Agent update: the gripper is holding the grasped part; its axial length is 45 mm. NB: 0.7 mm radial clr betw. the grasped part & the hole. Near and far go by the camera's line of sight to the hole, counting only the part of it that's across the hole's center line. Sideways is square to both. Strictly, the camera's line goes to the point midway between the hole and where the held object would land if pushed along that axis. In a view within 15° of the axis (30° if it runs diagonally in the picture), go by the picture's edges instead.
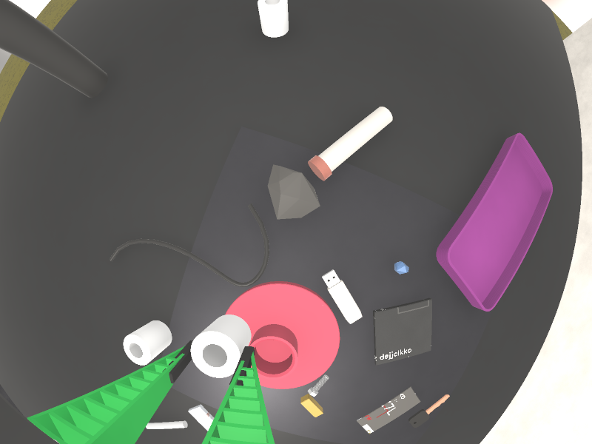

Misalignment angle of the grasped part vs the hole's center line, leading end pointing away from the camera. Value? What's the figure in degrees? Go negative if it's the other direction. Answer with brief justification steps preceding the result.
Leading end at [230, 333]
30 mm back along its center line: [220, 347]
If it were straight, that would be at [219, 350]
The difference has a component of 3.6 px toward the camera
At about 1.27 px/mm, that's 3.6 / 1.27 = 2.8 mm
Its back end leans asin(2.8 / 30) = 5° that way, so its leading end points away from the camera
So: 5
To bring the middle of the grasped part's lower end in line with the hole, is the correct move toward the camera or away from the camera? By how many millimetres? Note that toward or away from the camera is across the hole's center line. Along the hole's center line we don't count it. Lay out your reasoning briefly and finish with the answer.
Leading end at [230, 333], hole at [271, 358]
Gap along the axis ≈ 5.6 mm
Pushed straight in, it lands at [232, 331]
Its miss has a component of 11.6 px toward the camera
Scale that way ≈ 1.09 px/mm
Offset = 11.6 / 1.09 = 10.6 mm
So: away, 10.6 mm
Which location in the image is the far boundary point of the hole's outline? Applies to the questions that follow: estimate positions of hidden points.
[265, 374]
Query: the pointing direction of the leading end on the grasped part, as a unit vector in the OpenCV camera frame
[-0.01, 0.13, 0.99]
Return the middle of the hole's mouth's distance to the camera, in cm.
20.6 cm
